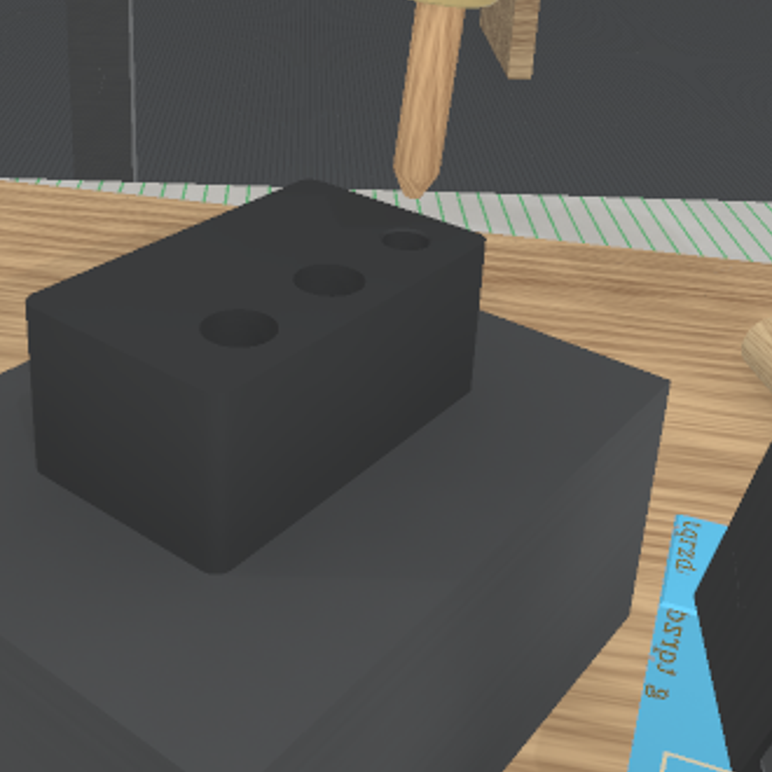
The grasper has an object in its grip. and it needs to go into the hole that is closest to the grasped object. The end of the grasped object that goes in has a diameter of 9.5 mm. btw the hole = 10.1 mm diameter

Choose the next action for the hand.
Tilt the object's rear end 4° to the left, pivoting on its leading end. Shift the object 1 mm to the left and 2 mm toward the viewer. Then guide it straight in.
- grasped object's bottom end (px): x=412, y=195
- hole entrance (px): x=405, y=239
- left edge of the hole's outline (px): x=381, y=237
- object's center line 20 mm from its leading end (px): x=426, y=103
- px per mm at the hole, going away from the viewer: 2.0
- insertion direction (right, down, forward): [-0.04, 0.92, 0.39]
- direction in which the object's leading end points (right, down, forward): [-0.11, 0.91, 0.40]
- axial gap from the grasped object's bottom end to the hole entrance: 9 mm
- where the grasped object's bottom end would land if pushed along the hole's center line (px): x=409, y=235
